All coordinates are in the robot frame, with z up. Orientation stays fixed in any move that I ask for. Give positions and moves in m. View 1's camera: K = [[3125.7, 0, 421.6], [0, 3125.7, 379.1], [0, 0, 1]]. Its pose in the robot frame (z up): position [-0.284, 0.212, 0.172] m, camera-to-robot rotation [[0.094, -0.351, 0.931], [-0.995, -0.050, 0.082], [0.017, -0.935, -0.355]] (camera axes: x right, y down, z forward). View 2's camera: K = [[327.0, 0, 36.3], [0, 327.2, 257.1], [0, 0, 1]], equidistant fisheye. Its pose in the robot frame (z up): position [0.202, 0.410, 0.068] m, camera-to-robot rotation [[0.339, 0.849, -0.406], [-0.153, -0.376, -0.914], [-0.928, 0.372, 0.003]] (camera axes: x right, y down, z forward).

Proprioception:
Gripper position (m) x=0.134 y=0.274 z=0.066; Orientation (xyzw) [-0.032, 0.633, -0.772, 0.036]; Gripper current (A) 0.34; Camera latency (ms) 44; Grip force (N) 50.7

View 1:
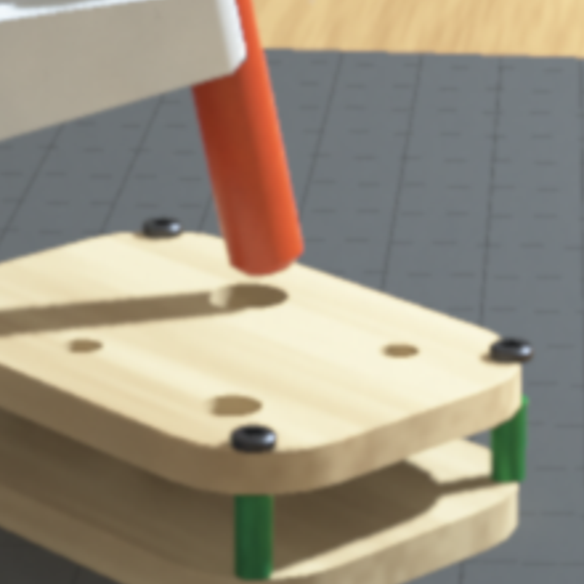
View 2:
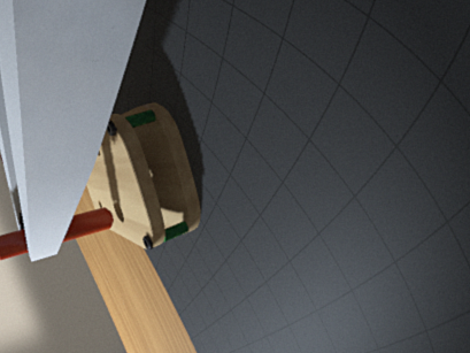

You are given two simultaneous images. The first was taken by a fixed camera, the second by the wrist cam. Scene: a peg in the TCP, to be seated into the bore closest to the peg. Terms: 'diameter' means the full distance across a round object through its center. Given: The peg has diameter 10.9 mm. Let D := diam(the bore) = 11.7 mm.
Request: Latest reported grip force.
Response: 50.7 N
